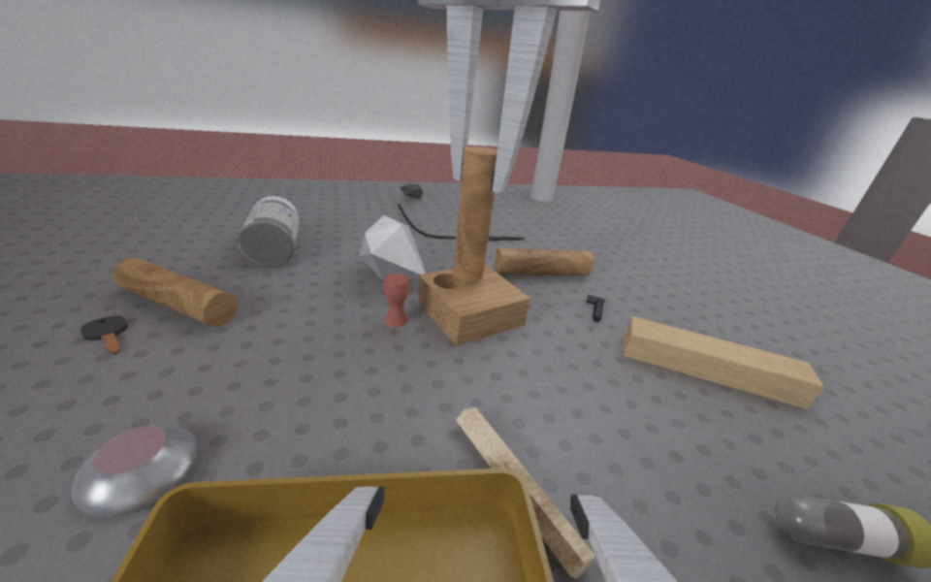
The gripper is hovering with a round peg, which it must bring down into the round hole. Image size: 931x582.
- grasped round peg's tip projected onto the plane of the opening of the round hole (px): [467, 279]
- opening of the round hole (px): [449, 280]
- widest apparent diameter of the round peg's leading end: 31 px
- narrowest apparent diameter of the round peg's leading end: 14 px
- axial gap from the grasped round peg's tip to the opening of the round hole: 0.0061 m
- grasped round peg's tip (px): [468, 273]
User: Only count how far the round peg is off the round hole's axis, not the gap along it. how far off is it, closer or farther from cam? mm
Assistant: farther, 6.5 mm
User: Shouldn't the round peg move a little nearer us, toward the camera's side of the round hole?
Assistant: Yes
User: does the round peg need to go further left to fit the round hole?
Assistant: yes
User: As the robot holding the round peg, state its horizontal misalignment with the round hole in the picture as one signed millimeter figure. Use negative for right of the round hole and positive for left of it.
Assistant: -16.2 mm
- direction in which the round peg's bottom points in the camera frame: [-0.10, 0.86, 0.50]
